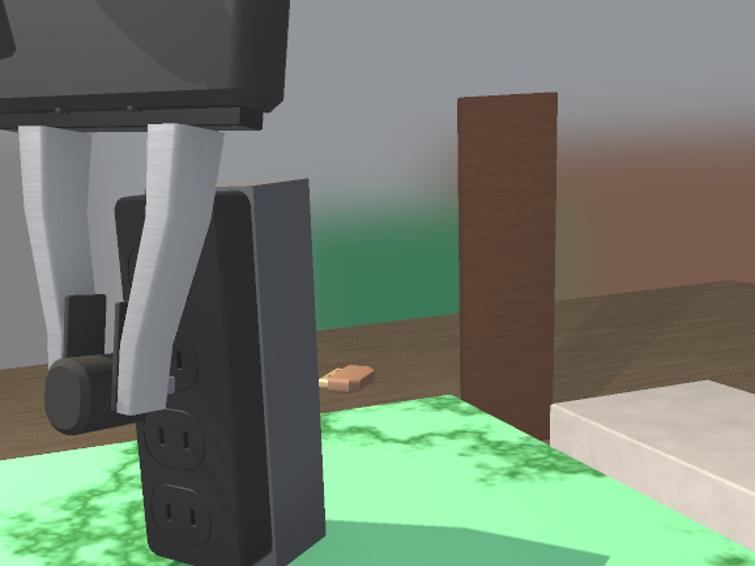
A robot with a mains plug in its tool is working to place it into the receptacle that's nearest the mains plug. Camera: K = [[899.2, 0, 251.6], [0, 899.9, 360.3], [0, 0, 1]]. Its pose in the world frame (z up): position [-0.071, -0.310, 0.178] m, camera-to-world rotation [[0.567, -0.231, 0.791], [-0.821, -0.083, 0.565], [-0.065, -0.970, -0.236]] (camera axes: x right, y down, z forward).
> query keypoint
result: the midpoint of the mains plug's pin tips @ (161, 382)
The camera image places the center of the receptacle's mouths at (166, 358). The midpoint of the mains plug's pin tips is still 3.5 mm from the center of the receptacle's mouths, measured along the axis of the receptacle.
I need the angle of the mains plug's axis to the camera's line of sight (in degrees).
41 degrees
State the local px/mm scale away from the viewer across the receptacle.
1.9
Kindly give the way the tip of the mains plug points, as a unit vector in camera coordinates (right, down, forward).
[0.57, -0.08, 0.82]
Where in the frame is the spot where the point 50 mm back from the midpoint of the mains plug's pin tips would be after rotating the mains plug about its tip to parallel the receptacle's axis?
(69, 417)
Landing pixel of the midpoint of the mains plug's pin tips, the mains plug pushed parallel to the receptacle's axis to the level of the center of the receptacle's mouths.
(167, 380)
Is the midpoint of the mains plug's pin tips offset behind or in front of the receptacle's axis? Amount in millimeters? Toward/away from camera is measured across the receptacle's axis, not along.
behind, 3.5 mm
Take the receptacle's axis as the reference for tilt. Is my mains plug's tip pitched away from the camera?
Yes.
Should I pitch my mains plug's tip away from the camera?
No.
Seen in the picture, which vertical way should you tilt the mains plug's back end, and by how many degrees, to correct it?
Down, 8°
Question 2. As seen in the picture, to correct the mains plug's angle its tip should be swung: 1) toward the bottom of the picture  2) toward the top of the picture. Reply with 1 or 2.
2
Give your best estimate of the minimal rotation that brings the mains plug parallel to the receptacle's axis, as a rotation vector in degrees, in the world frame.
[0, -9, 0]
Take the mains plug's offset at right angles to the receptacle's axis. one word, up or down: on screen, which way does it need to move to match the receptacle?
up
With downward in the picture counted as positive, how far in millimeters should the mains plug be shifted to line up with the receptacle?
-8.0 mm
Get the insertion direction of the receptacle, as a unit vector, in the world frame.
[1.00, 0.00, 0.00]
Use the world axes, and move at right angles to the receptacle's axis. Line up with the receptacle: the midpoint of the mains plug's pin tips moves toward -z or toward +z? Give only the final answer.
+z
